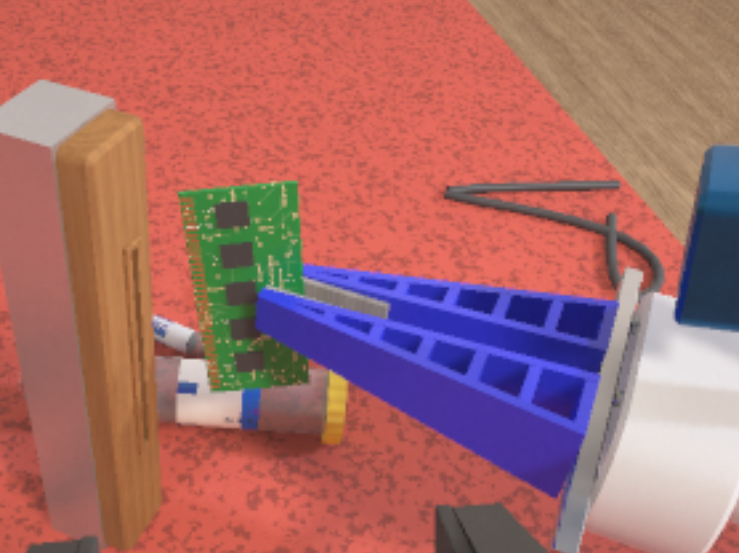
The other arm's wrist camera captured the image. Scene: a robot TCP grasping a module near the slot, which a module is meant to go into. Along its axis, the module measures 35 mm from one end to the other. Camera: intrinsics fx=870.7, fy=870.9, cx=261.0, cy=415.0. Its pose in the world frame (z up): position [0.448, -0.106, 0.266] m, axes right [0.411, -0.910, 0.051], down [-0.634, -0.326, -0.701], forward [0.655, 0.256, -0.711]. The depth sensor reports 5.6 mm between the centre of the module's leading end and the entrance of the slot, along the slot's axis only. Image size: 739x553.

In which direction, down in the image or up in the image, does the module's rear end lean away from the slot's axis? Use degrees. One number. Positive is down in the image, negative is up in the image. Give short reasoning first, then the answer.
Leading end at [195, 301]
30 mm back along its center line: [289, 292]
If it were straight, that would be at [282, 329]
The difference has a component of 39.0 px up in the image
At about 3.2 px/mm, that's 39.0 / 3.2 = 12.2 mm
Its rear end leans asin(12.2 / 30) = 24° that way, so its leading end points down in the image
Answer: -24
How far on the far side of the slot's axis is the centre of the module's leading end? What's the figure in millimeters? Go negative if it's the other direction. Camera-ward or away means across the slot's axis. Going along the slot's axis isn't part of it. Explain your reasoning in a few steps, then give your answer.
Leading end at [195, 301], slot at [141, 356]
Gap along the axis ≈ 5.6 mm
Pushed straight in, it lands at [180, 296]
Its miss has a component of 18.0 px away from the camera
Scale that way ≈ 1.26 px/mm
Offset = 18.0 / 1.26 = 14.3 mm
Answer: +14.3
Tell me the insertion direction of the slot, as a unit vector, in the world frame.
[0.00, 1.00, 0.00]
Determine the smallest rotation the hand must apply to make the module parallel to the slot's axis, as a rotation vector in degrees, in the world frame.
[8, 0, -27]
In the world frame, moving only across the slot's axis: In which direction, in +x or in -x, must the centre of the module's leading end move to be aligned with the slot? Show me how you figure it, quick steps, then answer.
Move down in the image ≈ 21.7 mm, along [-0.69, 0.00, -0.72]
Move away from the camera ≈ -14.3 mm, along [0.72, 0.00, -0.69]
x: 21.7 × -0.69 + -14.3 × 0.72 = -25.3 mm
Answer: -x
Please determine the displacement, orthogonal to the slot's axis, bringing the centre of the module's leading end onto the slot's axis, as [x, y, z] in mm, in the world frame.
[-25.4, 0.0, -5.8]
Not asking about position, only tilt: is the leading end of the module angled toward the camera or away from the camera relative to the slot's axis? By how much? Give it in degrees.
15° toward
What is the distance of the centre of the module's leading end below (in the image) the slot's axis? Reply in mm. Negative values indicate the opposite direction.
-21.7
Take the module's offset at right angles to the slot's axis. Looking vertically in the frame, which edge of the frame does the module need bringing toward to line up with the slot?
The bottom edge
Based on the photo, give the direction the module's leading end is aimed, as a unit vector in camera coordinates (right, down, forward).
[-1.00, 0.09, 0.03]
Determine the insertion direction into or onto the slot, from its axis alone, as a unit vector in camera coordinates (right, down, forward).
[-0.91, -0.33, 0.26]
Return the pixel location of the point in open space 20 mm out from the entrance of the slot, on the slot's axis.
[199, 377]
